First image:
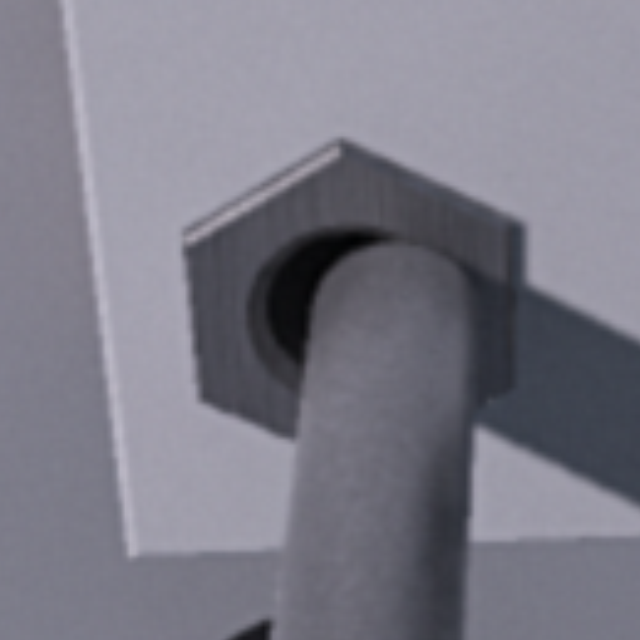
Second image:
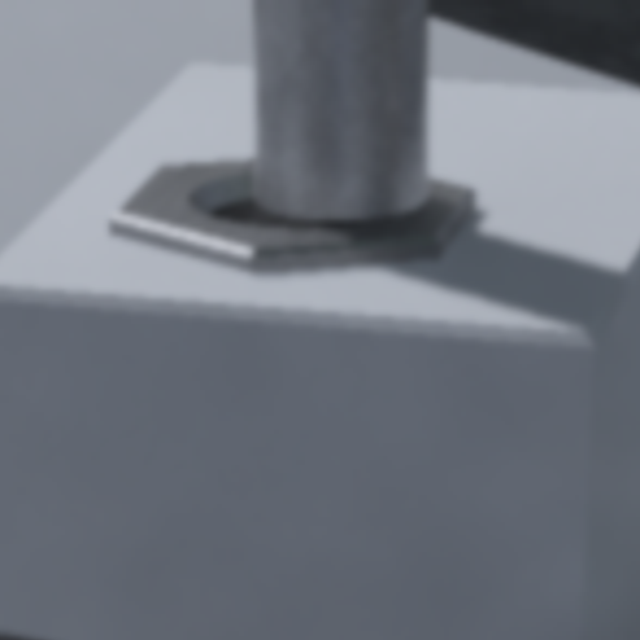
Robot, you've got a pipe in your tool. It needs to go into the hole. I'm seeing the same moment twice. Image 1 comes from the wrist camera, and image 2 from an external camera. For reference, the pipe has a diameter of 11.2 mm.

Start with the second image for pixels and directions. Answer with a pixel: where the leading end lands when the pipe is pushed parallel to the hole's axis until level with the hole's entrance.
(341, 203)
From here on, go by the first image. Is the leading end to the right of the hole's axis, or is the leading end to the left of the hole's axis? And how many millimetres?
right, 3.1 mm
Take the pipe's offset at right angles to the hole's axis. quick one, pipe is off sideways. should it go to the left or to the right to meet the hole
to the left
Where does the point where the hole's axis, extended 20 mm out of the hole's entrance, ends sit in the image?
(345, 482)
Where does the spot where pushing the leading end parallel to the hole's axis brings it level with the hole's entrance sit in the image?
(396, 315)
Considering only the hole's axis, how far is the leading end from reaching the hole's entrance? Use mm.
0.4 mm
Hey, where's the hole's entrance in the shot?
(350, 317)
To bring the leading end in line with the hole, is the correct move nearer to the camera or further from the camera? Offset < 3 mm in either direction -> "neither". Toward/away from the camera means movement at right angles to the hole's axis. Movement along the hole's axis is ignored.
neither
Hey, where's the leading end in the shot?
(396, 318)
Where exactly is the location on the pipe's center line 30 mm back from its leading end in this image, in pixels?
(374, 574)
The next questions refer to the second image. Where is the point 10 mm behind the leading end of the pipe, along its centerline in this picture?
(340, 44)
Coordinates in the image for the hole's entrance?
(295, 199)
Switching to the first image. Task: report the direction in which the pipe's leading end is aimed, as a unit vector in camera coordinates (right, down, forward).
[0.08, -0.63, 0.77]
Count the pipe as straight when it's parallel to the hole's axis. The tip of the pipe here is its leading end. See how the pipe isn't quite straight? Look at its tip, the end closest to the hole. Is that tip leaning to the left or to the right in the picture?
Right
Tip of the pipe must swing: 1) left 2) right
1
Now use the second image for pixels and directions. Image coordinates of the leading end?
(341, 197)
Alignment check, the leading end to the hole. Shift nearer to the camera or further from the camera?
further
